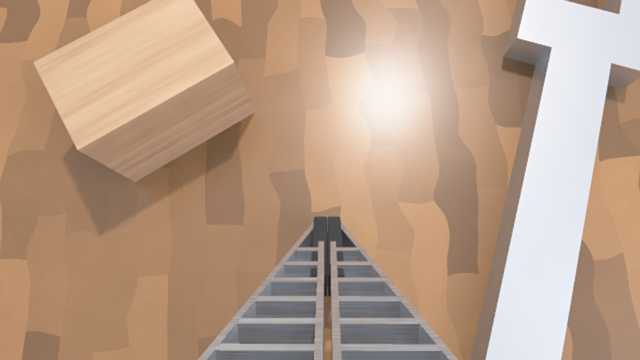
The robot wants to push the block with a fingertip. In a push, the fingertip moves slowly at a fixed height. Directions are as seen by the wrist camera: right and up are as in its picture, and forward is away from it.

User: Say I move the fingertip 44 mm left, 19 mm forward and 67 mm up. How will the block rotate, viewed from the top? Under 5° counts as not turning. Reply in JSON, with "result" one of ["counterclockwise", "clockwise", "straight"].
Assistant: {"result": "counterclockwise"}

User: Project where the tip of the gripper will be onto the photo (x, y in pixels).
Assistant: (225, 69)

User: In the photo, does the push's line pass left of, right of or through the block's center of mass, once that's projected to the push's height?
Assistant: Right of it

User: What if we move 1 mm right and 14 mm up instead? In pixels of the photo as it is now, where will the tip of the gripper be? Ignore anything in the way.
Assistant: (329, 191)
